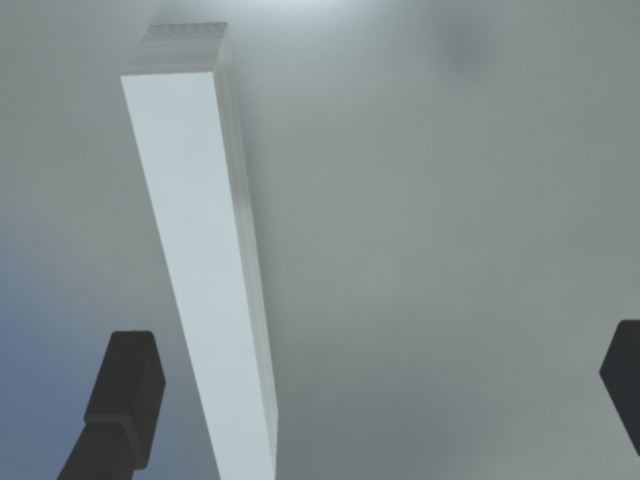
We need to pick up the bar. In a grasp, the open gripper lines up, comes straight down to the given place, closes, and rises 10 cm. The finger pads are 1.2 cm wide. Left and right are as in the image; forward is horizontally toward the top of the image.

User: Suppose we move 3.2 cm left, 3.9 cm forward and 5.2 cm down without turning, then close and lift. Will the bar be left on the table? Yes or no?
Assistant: No

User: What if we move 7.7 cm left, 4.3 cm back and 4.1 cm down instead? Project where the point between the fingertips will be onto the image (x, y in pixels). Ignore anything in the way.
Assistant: (76, 349)

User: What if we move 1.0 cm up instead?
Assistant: (390, 396)
